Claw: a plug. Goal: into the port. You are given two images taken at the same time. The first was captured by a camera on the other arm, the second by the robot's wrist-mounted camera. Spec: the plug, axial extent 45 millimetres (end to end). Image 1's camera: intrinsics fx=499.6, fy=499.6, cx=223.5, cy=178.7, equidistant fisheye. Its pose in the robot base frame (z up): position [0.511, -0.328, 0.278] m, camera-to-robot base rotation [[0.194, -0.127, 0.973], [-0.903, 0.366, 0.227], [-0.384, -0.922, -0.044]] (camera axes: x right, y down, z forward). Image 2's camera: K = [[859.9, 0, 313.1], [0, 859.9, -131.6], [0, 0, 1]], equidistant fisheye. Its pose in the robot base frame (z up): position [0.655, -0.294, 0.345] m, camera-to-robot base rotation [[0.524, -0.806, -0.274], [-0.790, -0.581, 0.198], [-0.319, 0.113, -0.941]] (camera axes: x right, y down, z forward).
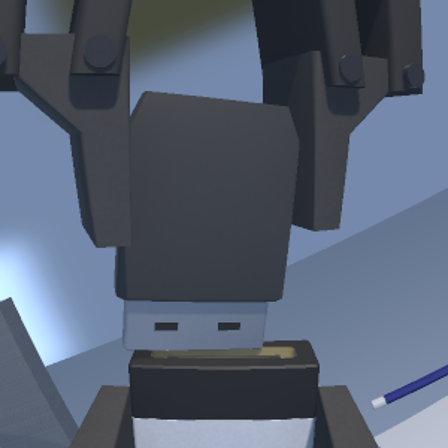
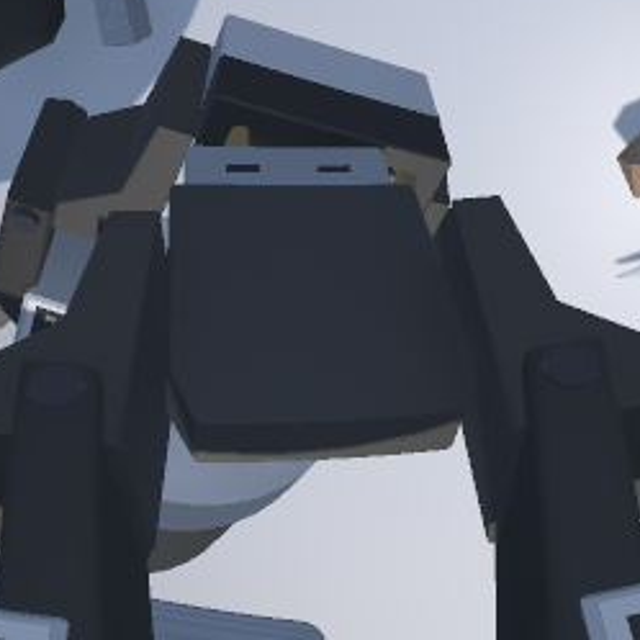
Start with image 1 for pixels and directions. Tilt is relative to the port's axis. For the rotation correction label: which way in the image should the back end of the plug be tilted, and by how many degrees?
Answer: Left, 5.3°
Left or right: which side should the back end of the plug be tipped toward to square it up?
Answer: Left
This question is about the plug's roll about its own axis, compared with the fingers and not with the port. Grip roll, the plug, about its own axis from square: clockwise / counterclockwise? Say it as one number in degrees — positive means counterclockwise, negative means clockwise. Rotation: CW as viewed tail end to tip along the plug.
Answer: -6.9
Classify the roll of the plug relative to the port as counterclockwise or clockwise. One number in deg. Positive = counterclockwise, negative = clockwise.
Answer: 15.1
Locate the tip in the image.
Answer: (193, 346)
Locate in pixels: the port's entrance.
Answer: (224, 353)
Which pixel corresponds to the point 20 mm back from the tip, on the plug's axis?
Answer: (202, 241)
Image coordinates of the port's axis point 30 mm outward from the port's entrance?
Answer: (224, 191)
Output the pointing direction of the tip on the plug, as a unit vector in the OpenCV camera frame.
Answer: [-0.09, 0.99, 0.08]
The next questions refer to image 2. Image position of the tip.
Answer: (283, 159)
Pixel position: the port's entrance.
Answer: (322, 165)
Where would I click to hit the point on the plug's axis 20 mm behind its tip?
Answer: (300, 264)
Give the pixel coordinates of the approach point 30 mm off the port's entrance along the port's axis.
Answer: (334, 327)
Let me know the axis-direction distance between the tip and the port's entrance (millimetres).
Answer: 1.3 mm
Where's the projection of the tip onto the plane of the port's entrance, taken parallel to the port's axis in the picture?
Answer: (283, 153)
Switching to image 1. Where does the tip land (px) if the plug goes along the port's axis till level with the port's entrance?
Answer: (193, 352)
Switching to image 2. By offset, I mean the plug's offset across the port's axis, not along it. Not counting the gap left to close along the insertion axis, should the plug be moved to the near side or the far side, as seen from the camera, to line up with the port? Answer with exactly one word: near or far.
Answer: far
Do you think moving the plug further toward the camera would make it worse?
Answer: Yes
